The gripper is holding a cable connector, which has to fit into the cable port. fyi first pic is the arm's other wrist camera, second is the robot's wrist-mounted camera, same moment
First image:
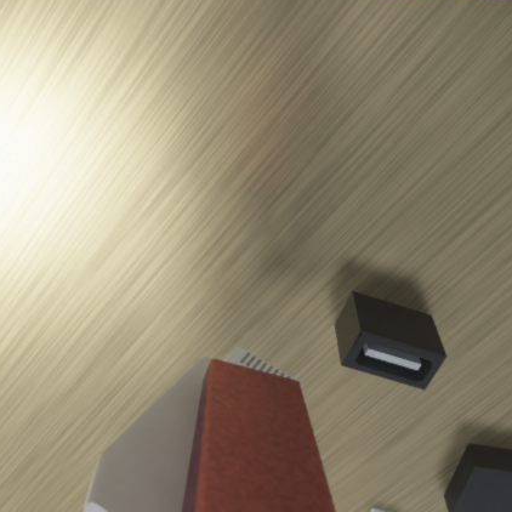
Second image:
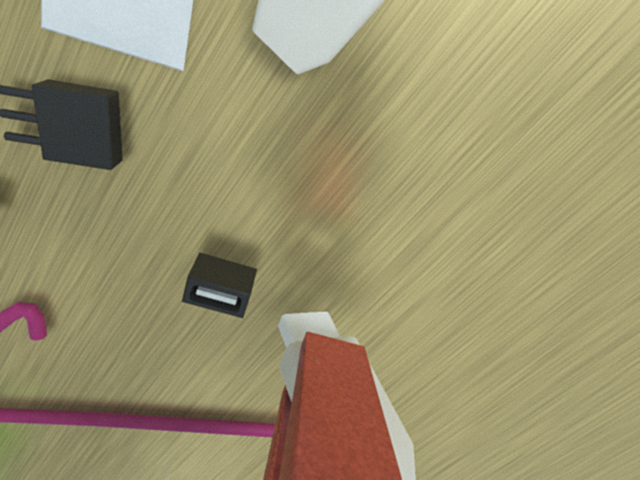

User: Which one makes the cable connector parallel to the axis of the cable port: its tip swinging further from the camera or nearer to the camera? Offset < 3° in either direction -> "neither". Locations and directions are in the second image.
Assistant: Further
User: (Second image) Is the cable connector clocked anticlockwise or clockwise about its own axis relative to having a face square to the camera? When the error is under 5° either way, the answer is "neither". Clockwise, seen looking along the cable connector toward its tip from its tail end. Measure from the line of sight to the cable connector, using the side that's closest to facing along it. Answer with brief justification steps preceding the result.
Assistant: Across its tip, its midline runs from [279, 320] to [325, 317]
Square to the camera, that would run from [279, 329] to [326, 307]
So it's rolled about 33° clockwise
Answer: Clockwise
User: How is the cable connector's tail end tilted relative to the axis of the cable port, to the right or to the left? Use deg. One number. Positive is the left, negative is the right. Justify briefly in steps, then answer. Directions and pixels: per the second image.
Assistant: Tip at [303, 318]
10 mm back along its center line: [318, 352]
If it were straight, that would be at [301, 348]
The difference has a component of 18.7 px to the right
At about 4.52 px/mm, that's 18.7 / 4.52 = 4.1 mm
Its tail end leans asin(4.1 / 10) = 24° that way, so its tip points to the left
Answer: -24
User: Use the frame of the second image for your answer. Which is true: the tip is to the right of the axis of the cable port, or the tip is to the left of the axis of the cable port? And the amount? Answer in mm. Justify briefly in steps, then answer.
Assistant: Tip at [303, 318], cable port at [215, 299]
Gap along the axis ≈ 5.3 mm
Pushed straight in, it lands at [304, 304]
Its miss has a component of 87.9 px to the right
Scale that way ≈ 4.07 px/mm
Offset = 87.9 / 4.07 = 21.6 mm
Answer: 21.6 mm right
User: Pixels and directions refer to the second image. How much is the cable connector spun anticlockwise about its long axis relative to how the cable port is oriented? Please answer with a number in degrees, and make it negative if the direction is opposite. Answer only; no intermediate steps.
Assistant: 1
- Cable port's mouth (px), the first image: [394, 362]
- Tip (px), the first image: [265, 374]
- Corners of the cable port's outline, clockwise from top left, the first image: [365, 341], [434, 362], [421, 383], [353, 363]
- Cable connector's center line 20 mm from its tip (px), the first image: [211, 441]
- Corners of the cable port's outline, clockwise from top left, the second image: [192, 284], [243, 298], [238, 313], [188, 299]
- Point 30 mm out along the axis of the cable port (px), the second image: [180, 396]
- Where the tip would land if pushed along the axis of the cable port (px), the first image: [265, 352]
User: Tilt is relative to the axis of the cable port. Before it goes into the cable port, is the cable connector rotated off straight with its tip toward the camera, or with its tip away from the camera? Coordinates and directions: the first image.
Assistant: It's rotated with its tip away from the camera.
